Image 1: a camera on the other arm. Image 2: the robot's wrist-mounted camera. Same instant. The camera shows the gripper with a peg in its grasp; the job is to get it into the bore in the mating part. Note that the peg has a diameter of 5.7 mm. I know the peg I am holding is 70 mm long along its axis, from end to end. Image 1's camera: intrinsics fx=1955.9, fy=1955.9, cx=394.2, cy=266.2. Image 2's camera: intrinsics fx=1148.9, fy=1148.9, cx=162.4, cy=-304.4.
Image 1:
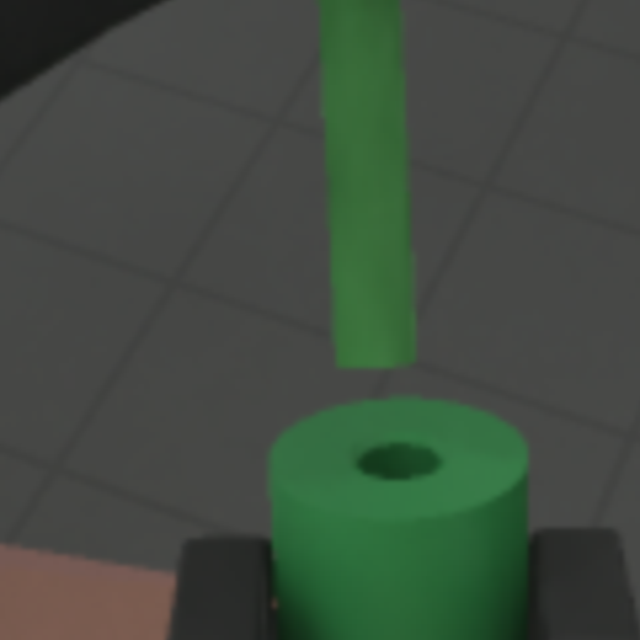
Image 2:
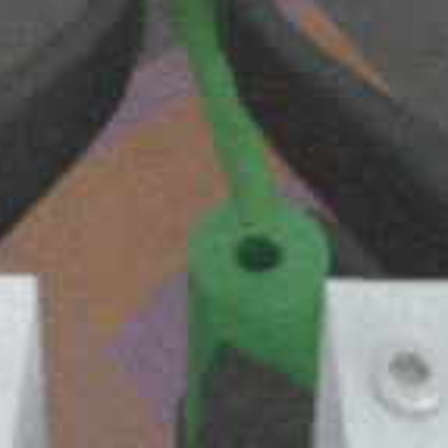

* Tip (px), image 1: [376, 363]
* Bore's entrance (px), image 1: [398, 455]
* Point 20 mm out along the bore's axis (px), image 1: [392, 194]
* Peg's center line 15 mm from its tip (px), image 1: [366, 149]
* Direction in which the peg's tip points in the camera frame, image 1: [0.04, 1.00, 0.08]
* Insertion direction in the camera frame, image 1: [0.02, 0.93, 0.38]
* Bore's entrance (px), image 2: [257, 250]
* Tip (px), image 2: [259, 216]
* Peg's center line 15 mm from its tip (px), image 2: [229, 117]
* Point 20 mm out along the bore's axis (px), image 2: [262, 132]
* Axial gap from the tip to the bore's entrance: 8 mm
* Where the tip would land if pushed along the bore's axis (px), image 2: [257, 260]
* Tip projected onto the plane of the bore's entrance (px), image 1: [379, 460]
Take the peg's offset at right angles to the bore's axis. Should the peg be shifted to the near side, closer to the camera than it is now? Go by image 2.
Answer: No
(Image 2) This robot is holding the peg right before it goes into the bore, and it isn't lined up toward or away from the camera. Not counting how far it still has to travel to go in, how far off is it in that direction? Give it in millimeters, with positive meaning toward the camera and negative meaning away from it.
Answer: +2 mm
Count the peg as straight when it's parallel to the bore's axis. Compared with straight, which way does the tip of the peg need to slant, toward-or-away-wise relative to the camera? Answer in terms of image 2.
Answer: Away from the camera
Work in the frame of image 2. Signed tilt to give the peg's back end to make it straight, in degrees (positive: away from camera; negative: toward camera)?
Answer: -7°
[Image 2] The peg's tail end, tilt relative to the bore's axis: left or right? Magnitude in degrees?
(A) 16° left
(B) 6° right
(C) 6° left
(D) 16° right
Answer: A
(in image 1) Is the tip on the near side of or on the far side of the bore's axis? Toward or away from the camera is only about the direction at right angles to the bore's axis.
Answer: Near side
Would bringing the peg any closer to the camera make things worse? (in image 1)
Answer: Yes
